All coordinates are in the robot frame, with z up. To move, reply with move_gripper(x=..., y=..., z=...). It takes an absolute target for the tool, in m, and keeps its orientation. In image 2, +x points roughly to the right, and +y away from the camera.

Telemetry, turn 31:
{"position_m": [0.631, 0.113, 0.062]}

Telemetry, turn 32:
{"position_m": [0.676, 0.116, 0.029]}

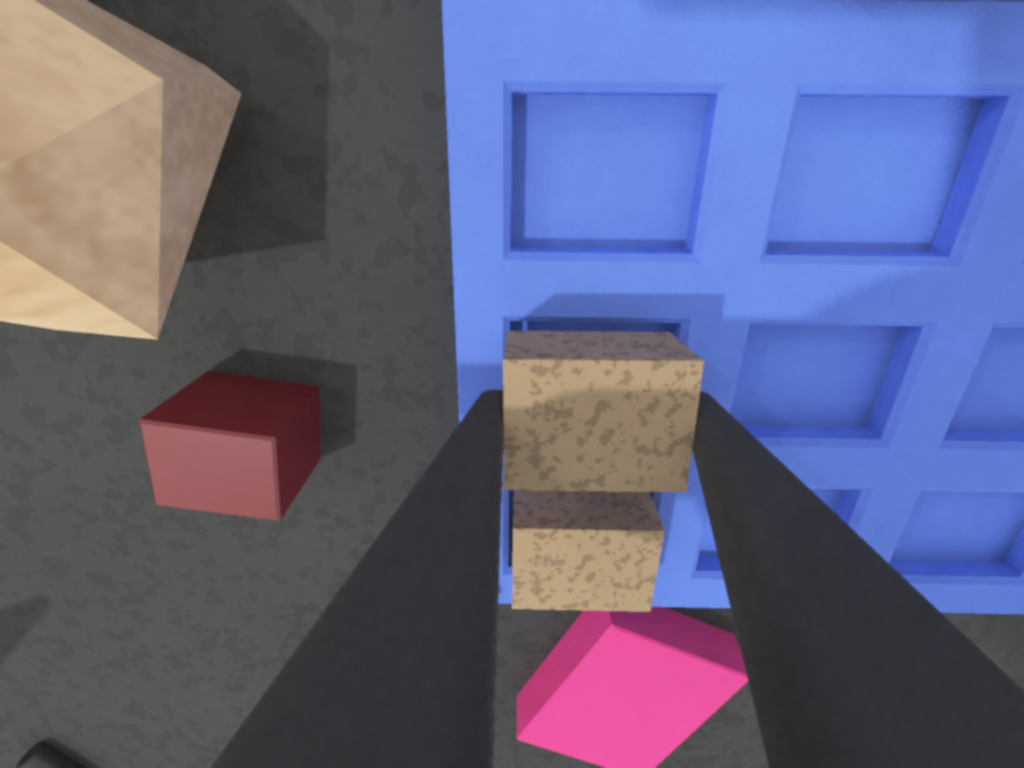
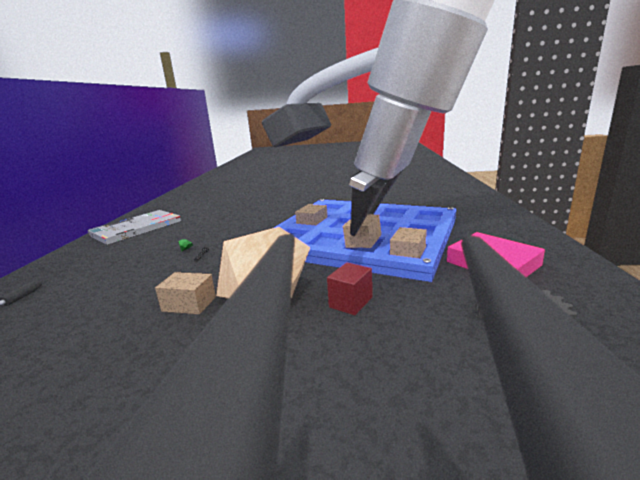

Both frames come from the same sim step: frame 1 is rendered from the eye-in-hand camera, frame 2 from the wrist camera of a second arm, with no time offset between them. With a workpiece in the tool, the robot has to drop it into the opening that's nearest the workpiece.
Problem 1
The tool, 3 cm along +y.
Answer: move_gripper(x=0.676, y=0.146, z=0.029)
